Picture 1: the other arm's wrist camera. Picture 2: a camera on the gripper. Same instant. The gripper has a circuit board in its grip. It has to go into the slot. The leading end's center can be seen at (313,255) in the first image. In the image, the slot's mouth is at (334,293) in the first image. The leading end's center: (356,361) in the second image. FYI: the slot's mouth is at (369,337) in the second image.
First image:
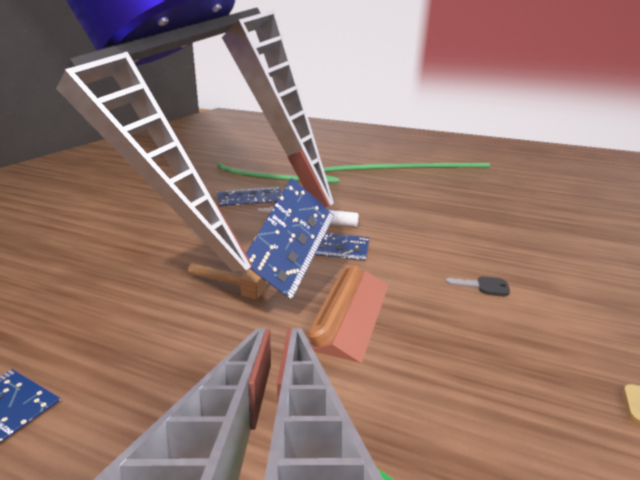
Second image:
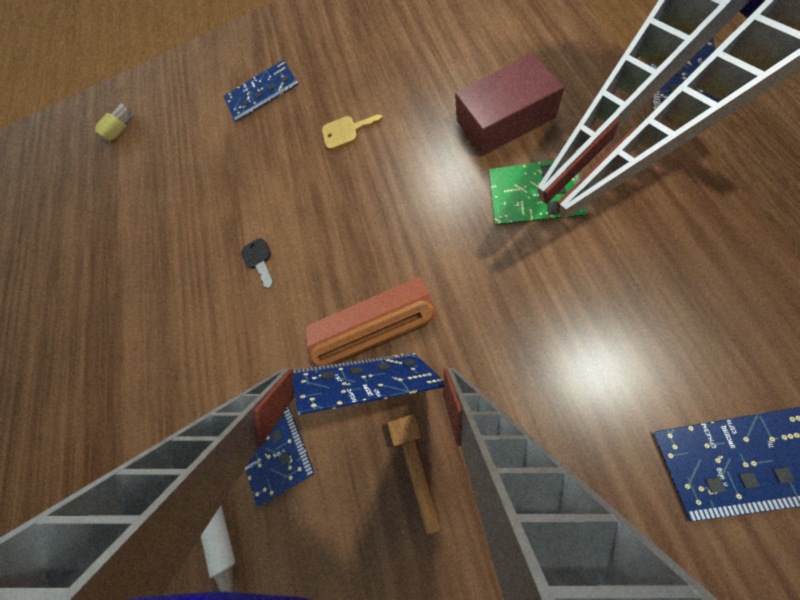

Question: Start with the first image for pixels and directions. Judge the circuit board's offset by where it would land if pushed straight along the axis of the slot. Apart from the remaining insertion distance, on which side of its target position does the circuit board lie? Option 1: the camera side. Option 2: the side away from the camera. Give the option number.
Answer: 2
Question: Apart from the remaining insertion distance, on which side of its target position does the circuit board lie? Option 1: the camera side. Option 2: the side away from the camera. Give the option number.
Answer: 2
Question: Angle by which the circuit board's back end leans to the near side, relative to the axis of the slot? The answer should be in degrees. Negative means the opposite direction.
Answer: 9
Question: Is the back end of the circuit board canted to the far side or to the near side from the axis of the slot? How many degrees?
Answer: Near side, 9 degrees
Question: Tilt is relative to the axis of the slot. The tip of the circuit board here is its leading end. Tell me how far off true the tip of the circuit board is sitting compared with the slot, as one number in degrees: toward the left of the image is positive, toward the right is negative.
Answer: -20°
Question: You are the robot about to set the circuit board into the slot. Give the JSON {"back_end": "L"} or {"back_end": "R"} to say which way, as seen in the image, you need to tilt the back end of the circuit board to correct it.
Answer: {"back_end": "R"}
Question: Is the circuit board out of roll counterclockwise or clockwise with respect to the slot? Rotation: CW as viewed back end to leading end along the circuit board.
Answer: Clockwise
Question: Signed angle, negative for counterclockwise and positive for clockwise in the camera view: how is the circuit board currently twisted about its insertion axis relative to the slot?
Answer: 24°
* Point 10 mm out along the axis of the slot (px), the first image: (327,280)
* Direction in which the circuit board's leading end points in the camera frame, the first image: [0.70, 0.60, 0.39]
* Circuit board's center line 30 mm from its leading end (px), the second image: (372,389)
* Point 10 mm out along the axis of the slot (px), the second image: (367,341)
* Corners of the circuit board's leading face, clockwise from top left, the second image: (293,369), (411,352), (411,355), (293,372)
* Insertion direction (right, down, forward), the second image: [0.00, -0.17, 0.99]
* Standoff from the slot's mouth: 26 mm
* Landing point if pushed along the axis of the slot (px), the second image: (361,346)
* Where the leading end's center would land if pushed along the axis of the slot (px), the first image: (332,289)
